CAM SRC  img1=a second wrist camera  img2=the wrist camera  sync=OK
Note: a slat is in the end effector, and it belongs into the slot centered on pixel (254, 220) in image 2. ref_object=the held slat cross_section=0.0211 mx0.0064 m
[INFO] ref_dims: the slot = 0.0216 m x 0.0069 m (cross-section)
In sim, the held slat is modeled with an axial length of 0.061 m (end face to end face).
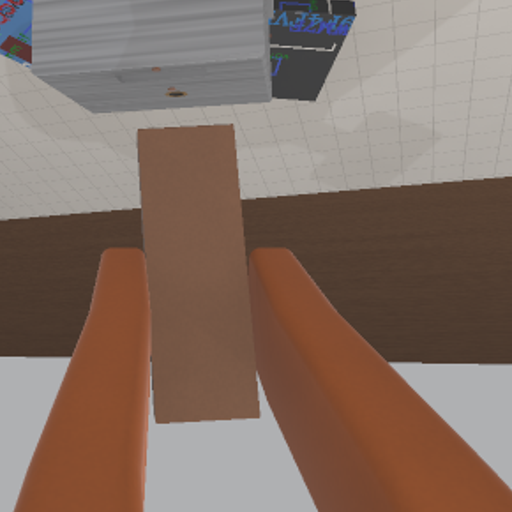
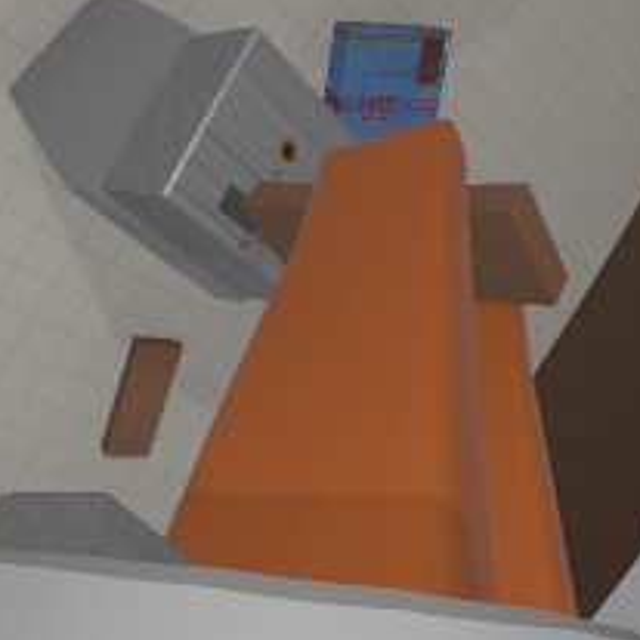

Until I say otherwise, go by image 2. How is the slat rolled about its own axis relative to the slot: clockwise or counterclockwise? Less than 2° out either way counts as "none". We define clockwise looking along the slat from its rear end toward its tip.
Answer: Clockwise

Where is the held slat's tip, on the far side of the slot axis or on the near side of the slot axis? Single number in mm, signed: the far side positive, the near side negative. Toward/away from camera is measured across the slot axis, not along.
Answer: -7.3

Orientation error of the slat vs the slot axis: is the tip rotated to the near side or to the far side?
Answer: Far side

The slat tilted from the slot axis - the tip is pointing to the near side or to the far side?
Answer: Far side

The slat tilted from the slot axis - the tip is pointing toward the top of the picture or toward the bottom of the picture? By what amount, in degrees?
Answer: Down, 1°
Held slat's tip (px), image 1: [184, 129]
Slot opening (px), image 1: [161, 75]
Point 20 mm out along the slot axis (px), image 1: [163, 159]
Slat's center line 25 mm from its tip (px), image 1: [192, 242]
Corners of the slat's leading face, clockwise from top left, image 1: [137, 128], [233, 123], [228, 129], [136, 134]
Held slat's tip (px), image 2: [274, 230]
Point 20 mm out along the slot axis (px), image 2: [320, 227]
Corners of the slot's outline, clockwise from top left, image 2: [231, 181], [288, 231], [276, 256], [217, 208]
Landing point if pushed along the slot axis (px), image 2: [229, 225]
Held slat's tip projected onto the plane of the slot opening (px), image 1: [182, 68]
